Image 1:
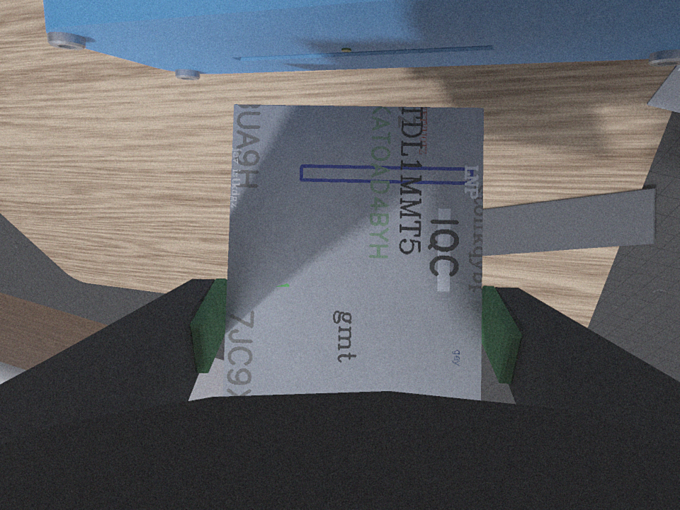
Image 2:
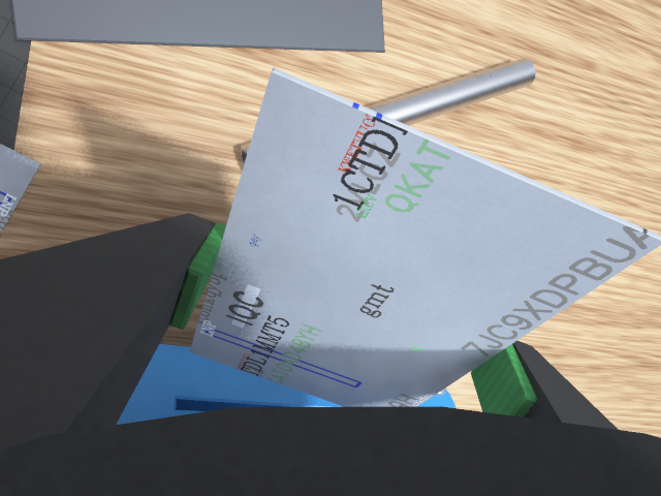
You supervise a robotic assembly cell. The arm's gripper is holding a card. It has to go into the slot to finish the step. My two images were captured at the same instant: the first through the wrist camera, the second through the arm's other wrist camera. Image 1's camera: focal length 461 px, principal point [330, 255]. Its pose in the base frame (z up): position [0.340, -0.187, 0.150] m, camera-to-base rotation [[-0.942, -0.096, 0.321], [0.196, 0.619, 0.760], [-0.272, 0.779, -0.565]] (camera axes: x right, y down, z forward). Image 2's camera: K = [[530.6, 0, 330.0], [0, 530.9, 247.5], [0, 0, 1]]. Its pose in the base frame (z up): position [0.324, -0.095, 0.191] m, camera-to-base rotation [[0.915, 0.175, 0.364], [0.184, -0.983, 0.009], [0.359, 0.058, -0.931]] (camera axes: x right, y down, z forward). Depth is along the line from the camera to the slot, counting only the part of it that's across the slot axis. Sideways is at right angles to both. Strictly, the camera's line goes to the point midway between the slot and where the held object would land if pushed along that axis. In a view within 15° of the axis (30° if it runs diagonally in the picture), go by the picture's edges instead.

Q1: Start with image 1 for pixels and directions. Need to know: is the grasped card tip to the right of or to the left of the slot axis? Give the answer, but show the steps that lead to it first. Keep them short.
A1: Leading end at [357, 106], slot at [353, 53]
Gap along the axis ≈ 10.7 mm
Pushed straight in, it lands at [359, 53]
Its miss has a component of 6.6 px to the right
Scale that way ≈ 4.7 px/mm
Offset = 6.6 / 4.7 = 1.4 mm
Answer: Right
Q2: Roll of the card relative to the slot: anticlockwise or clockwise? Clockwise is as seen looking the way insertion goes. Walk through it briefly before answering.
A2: Across its leading end, its midline runs from [240, 104] to [476, 108]
Matched to the slot, that would run from [252, 117] to [481, 94]
So it's rolled about 17° clockwise
Answer: Clockwise
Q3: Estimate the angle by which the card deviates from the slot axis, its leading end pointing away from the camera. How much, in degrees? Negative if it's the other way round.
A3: 15
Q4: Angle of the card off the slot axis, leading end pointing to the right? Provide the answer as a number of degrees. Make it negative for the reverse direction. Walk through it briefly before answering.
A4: Leading end at [357, 106]
50 mm back along its center line: [352, 338]
If it were straight, that would be at [349, 324]
The difference has a component of 2.8 px to the right
At about 4.43 px/mm, that's 2.8 / 4.43 = 0.6 mm
Its rear end leans asin(0.6 / 50) = 1° that way, so its leading end points to the left
Answer: -1
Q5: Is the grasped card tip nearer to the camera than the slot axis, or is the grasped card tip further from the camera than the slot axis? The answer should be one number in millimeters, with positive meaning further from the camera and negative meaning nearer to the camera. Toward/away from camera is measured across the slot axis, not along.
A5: -0.4
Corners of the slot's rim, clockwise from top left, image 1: [234, 57], [491, 45], [491, 49], [241, 60]
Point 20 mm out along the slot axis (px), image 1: [349, 150]
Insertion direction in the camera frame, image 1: [0.03, -0.98, -0.21]
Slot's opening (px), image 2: [285, 410]
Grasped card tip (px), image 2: [293, 387]
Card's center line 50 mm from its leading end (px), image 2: [369, 294]
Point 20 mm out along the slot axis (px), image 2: [312, 366]
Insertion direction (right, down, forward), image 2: [-0.37, 0.71, 0.60]
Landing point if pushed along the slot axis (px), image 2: [280, 410]
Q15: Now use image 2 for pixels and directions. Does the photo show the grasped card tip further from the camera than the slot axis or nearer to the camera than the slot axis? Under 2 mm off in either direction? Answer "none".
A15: none
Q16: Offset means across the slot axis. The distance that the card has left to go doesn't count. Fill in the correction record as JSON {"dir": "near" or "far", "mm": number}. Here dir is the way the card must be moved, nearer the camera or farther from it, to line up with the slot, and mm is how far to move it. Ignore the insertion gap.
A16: {"dir": "far", "mm": 0.8}
